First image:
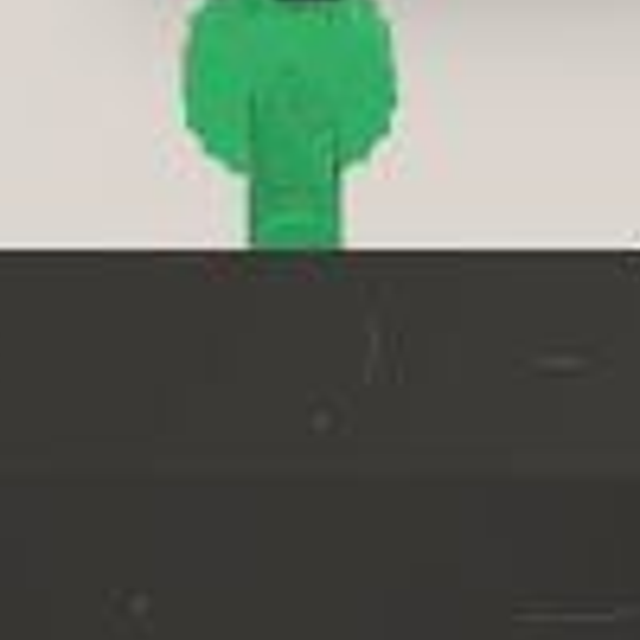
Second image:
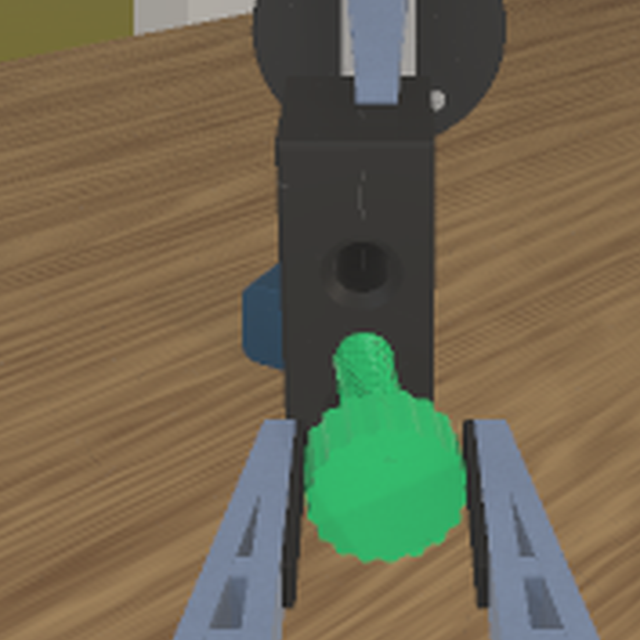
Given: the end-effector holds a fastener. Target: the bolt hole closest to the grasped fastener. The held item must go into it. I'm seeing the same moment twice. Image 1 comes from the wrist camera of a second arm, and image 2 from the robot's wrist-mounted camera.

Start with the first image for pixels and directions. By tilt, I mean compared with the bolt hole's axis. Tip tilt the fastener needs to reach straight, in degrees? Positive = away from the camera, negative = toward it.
-7°
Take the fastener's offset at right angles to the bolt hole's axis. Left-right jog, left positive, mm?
-4.6 mm
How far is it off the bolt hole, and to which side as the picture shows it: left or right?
4.6 mm to the left
